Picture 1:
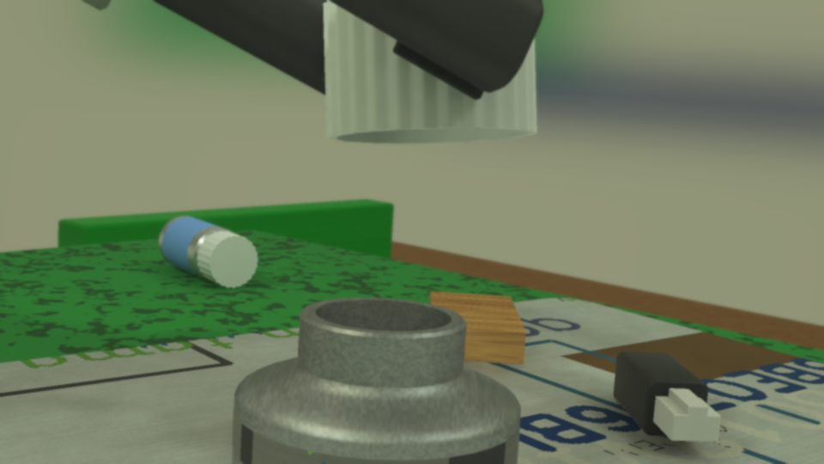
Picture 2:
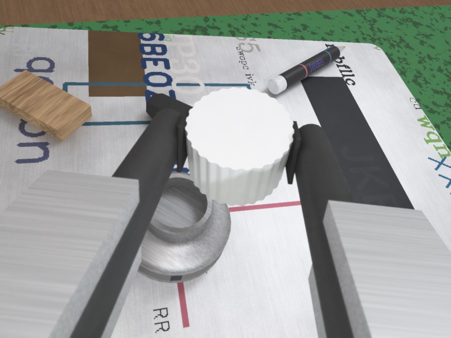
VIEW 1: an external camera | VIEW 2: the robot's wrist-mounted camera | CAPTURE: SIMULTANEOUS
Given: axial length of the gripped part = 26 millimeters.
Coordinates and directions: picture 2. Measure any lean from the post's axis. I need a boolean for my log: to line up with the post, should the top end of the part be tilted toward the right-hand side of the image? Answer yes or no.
yes
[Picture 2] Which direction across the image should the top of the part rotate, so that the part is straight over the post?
Right
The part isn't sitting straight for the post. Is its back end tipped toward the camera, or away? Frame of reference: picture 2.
Toward
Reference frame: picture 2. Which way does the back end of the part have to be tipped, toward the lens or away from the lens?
Away from the lens
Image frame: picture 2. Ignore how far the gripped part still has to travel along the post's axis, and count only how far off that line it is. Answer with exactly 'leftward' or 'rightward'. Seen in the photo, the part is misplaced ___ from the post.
rightward
